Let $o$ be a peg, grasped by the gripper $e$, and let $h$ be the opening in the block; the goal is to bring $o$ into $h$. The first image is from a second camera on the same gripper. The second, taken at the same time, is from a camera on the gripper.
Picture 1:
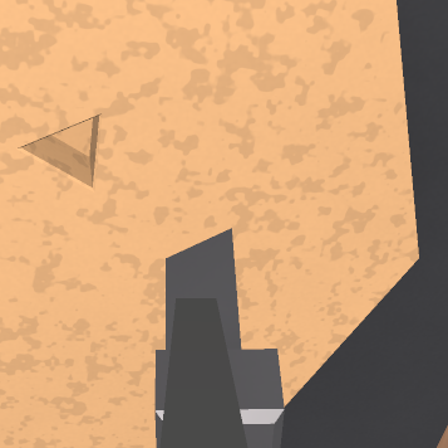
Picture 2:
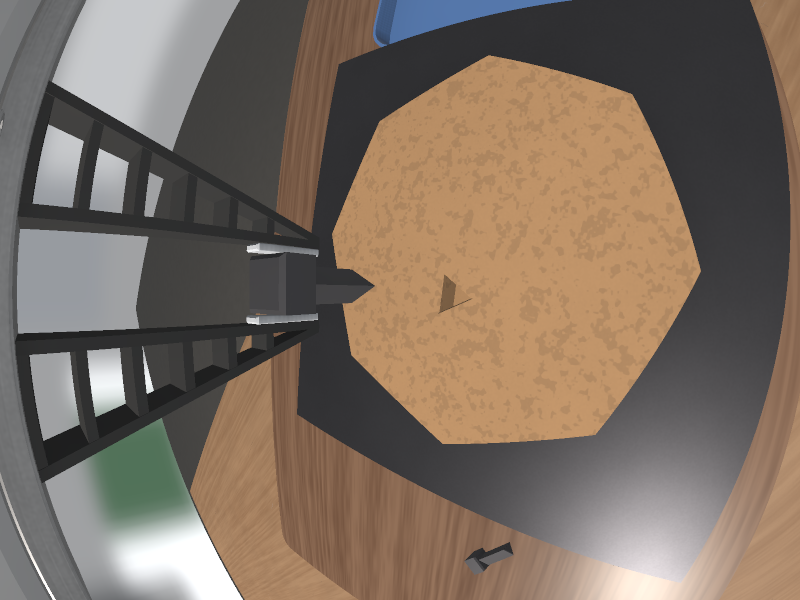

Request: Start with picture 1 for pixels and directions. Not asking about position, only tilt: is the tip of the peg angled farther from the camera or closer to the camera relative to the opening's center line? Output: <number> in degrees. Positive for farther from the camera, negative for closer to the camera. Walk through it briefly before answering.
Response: If it were straight, the peg would be seen about 40° from end-on
It's seen about 39° from end-on
Its back end leans 40 - 39 = 1° closer to the camera, so its tip points farther from the camera
So: 1
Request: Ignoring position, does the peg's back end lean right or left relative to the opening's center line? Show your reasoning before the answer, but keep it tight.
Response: Tip at [208, 256]
10 mm back along its center line: [211, 311]
If it were straight, that would be at [221, 311]
The difference has a component of 9.7 px left
At about 8.65 px/mm, that's 9.7 / 8.65 = 1.1 mm
Its back end leans asin(1.1 / 10) = 6° that way, so its tip points right
So: left
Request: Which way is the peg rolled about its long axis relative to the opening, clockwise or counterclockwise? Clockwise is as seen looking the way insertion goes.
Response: counterclockwise
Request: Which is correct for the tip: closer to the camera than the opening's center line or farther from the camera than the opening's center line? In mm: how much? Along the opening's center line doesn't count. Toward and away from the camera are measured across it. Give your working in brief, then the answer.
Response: Picture 1: tip at [208, 256], opening at [71, 152]
Picture 2: tip at [360, 286], opening at [450, 294]
Let g be the gap along the axis, d the offset away from picture 1's camera, and s the offset to the right in picture 1
s ≈ 15.3 mm
In picture 1 it looks 13.2 mm out along the axis: 0.55 g + 0.83 d - 0.09 s = 13.2
In picture 2 it looks -2.2 mm across the axis (down is positive): -1.0 d + 0.09 s = -2.2
Solving: g = 21.1 mm, d = 3.6 mm
So: farther, 3.6 mm
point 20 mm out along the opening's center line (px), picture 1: [79, 246]
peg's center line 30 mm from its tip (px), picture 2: [270, 284]
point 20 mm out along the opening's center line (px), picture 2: [408, 294]
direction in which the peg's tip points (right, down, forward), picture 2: [0.54, 0.00, 0.84]
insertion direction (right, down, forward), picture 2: [0.63, 0.01, 0.77]
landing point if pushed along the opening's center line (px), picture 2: [408, 287]
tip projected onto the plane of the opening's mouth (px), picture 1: [186, 159]
